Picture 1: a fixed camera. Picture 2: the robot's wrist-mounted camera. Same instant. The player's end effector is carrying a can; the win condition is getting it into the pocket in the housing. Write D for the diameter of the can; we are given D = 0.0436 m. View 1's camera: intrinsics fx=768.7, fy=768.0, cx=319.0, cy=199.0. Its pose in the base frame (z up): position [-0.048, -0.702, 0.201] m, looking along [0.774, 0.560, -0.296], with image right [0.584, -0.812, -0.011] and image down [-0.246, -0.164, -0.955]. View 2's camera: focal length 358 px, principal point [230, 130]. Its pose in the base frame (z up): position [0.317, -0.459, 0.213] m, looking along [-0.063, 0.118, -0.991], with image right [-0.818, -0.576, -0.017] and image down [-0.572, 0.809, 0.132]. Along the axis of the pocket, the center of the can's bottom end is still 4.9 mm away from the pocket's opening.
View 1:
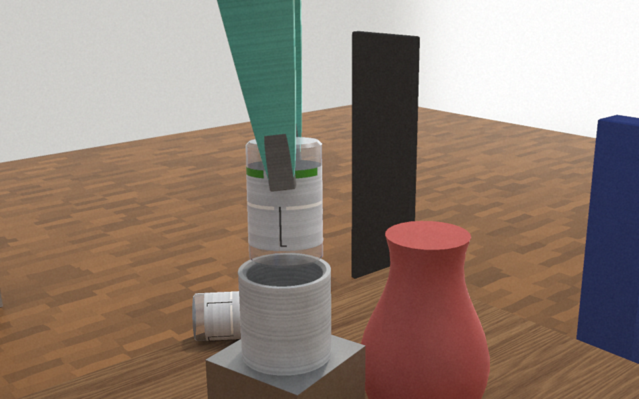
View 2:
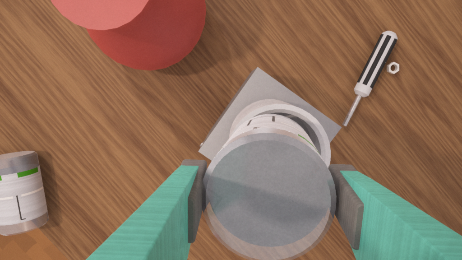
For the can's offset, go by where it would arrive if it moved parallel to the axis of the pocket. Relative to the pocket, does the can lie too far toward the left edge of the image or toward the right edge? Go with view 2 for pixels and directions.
It lies too far toward the left edge.

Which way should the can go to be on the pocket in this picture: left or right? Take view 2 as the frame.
right

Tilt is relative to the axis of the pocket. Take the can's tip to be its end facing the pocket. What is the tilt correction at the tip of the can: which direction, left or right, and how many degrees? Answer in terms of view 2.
Left, 6°
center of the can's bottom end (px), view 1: [286, 258]
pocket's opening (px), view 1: [284, 269]
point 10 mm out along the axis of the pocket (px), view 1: [284, 253]
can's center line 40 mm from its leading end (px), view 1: [284, 191]
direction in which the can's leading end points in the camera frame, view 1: [0.01, 0.98, 0.19]
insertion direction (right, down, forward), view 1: [0.01, 0.96, 0.30]
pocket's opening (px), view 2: [278, 155]
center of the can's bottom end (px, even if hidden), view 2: [269, 156]
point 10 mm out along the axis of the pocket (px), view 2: [281, 160]
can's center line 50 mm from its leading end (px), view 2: [268, 184]
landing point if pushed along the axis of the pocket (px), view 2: [269, 154]
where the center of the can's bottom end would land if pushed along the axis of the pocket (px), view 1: [286, 266]

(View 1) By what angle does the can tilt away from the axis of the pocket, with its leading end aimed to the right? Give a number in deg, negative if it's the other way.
0

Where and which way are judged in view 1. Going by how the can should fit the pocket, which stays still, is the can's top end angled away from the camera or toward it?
The top end is angled 6 degrees away from the camera.

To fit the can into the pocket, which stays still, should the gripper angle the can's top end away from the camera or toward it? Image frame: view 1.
Angle the top end 6 degrees toward the camera.
